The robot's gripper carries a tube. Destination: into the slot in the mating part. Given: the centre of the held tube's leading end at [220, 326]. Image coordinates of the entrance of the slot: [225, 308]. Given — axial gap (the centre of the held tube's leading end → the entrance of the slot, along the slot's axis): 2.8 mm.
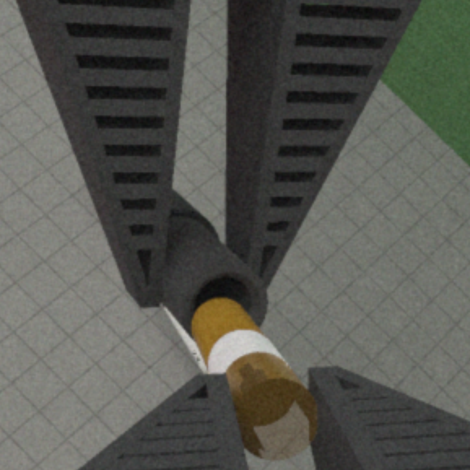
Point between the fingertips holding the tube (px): [268, 406]
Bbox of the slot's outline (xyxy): [196, 279, 253, 336]
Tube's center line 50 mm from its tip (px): [258, 389]
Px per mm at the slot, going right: 5.1
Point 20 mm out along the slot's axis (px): [263, 349]
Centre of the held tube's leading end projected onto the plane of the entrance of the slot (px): [215, 320]
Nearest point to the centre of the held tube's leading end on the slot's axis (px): [230, 313]
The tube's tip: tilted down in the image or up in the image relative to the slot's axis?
Down
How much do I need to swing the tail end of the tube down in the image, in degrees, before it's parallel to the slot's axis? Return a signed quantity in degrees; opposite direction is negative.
13
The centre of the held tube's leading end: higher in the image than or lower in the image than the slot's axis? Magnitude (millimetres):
Lower, 2.3 mm
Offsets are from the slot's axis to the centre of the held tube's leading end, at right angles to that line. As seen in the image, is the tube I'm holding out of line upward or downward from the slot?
downward
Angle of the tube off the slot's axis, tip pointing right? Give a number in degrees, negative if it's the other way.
12
